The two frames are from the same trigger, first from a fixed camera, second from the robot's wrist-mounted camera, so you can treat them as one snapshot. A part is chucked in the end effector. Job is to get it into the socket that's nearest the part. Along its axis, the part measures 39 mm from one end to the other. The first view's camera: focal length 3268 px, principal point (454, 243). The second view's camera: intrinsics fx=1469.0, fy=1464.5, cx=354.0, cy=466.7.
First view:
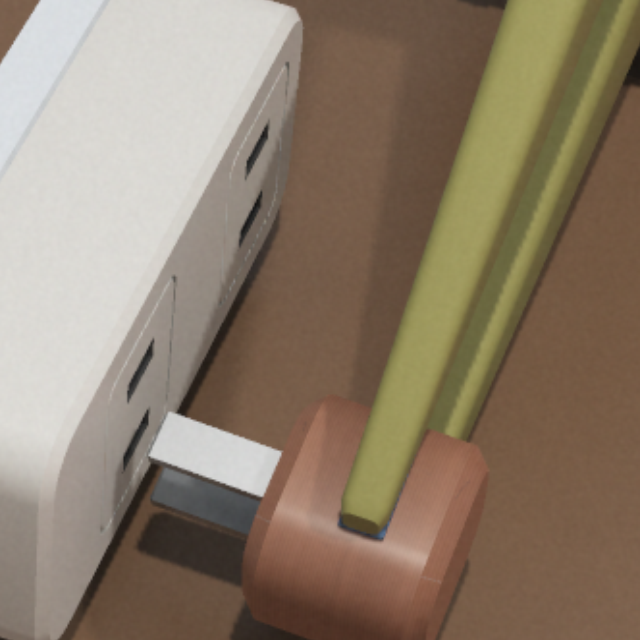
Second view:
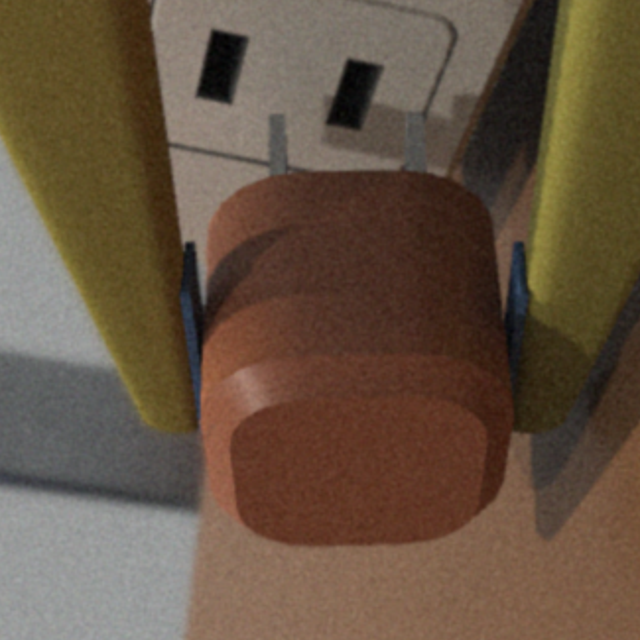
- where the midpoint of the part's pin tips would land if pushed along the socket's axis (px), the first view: (130, 448)
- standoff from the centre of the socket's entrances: 3.5 mm
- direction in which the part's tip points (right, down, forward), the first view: [-0.94, -0.33, 0.12]
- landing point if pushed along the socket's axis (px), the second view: (345, 109)
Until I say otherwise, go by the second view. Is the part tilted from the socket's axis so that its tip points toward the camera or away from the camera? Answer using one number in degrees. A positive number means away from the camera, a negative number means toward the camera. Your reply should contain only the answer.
-1
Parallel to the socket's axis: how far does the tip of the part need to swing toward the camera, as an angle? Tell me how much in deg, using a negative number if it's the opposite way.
-1
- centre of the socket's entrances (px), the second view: (288, 81)
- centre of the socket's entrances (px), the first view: (138, 405)
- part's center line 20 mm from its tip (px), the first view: (311, 513)
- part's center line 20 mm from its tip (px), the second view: (351, 298)
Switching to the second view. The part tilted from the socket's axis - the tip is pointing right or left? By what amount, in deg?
2° left
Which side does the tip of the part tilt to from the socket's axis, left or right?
left
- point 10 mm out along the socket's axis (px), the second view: (285, 156)
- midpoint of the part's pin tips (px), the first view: (157, 457)
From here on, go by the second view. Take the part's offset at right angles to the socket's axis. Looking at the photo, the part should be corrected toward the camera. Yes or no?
Yes
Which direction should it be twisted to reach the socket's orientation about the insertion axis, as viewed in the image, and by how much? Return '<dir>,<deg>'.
clockwise,15
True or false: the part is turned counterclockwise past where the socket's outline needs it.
True
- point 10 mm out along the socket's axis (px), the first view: (216, 430)
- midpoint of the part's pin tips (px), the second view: (345, 134)
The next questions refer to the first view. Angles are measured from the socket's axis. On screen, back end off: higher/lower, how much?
Lower, 2°
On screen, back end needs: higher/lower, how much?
Higher, 2°
